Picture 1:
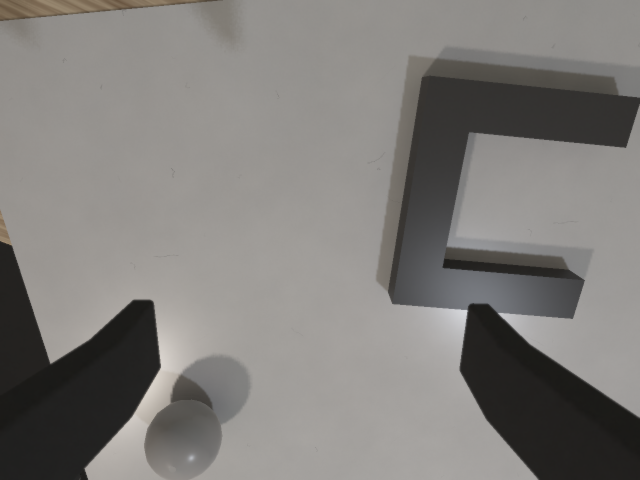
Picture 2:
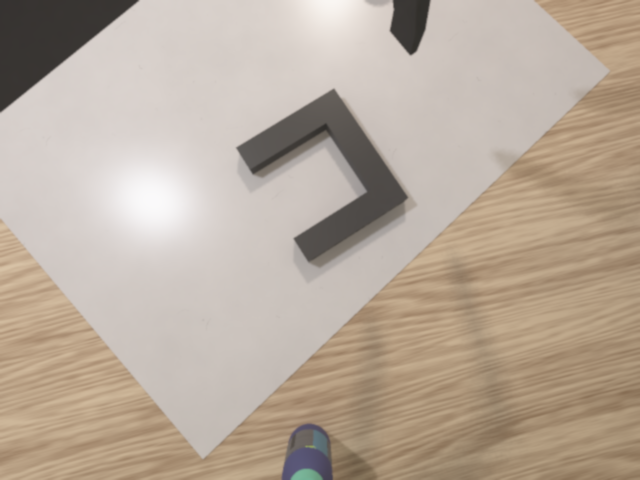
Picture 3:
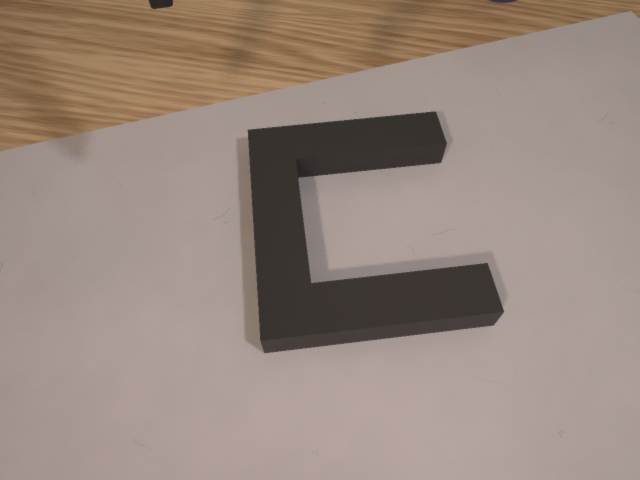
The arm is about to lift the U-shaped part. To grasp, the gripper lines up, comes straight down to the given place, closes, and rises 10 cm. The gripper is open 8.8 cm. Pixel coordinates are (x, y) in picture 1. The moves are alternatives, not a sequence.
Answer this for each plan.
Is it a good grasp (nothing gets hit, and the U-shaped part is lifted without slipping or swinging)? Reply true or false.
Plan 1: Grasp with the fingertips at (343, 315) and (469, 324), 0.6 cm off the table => false
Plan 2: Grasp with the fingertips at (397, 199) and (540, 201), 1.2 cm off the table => true
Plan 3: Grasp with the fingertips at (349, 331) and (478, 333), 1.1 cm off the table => false
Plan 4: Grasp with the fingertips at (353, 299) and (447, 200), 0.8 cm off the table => false
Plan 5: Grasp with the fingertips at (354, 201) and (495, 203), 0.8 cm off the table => true
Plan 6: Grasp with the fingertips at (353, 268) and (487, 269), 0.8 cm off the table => false
